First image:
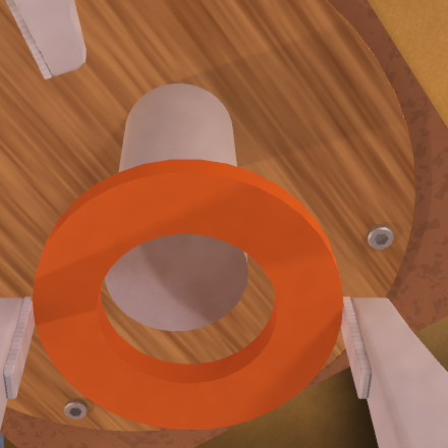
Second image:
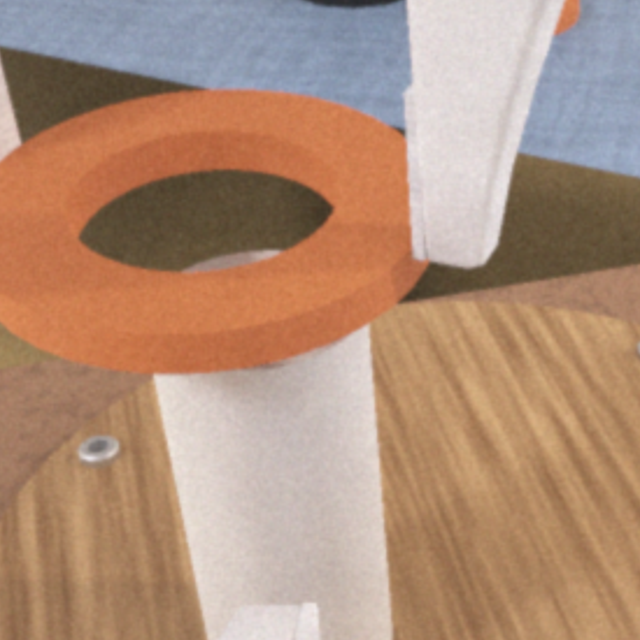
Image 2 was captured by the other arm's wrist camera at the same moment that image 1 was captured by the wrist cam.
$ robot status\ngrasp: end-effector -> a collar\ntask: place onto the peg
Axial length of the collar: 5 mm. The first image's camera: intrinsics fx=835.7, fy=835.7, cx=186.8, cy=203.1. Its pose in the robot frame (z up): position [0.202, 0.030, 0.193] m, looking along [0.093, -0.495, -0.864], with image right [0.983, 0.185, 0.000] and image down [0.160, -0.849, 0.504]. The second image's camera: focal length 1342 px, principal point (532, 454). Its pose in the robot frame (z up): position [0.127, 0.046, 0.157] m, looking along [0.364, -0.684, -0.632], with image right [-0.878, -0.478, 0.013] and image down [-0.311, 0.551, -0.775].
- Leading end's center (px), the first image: (187, 294)
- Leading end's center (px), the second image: (210, 236)
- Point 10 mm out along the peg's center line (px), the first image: (175, 309)
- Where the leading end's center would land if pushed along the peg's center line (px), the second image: (224, 321)
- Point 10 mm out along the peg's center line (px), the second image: (245, 230)
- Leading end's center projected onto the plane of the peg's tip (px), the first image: (187, 256)
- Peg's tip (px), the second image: (255, 307)
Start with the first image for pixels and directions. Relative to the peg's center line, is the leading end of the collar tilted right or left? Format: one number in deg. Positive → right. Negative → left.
+1.5
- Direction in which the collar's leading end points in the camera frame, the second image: [-0.02, 0.74, 0.67]
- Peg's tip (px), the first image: (176, 274)
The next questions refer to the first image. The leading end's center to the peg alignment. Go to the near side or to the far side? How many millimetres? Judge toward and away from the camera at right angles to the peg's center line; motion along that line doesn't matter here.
Far side, 4 mm
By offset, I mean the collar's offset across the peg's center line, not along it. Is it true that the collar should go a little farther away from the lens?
Yes
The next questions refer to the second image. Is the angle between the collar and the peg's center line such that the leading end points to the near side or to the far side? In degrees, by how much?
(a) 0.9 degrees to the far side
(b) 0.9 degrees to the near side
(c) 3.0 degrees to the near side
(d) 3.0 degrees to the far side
d
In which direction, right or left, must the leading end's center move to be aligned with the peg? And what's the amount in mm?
Right, 4 mm
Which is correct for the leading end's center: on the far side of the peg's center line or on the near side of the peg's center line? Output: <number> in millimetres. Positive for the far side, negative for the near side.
-2
